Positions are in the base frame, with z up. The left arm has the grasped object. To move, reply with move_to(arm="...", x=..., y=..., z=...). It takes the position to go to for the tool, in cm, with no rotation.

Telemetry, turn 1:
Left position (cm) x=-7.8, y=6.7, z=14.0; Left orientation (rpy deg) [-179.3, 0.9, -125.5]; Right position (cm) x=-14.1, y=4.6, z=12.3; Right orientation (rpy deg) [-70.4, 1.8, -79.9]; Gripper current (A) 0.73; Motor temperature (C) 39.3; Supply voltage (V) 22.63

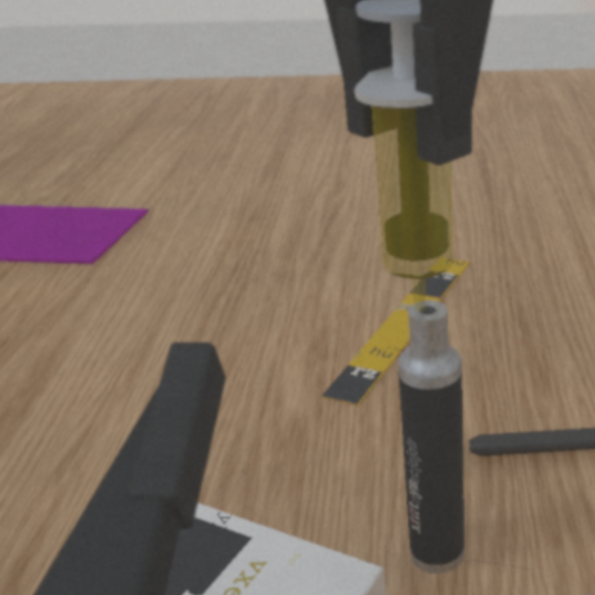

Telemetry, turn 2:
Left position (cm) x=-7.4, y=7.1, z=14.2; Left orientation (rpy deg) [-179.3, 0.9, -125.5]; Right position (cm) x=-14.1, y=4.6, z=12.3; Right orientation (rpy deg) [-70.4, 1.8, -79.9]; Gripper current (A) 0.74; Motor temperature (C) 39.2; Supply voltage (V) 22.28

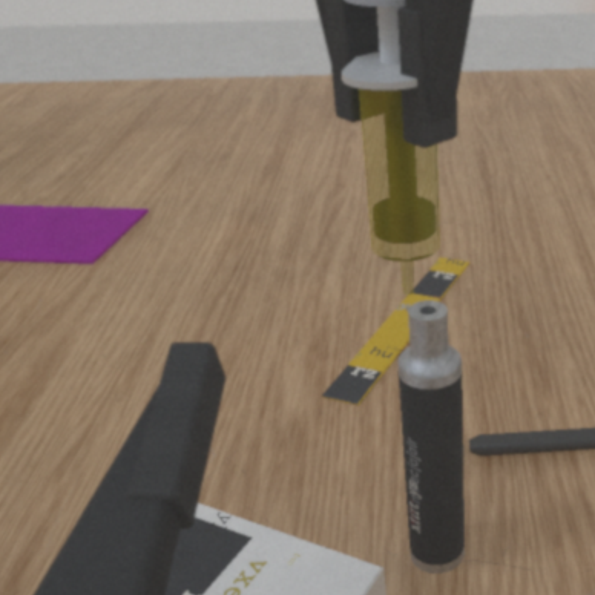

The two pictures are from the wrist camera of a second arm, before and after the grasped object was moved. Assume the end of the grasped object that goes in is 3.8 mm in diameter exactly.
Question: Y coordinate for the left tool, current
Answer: 7.1
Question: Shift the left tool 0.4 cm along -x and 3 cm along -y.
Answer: move_to(arm="left", x=-7.8, y=4.1, z=14.2)
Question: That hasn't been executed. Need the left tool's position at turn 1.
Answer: x=-7.8, y=6.7, z=14.0
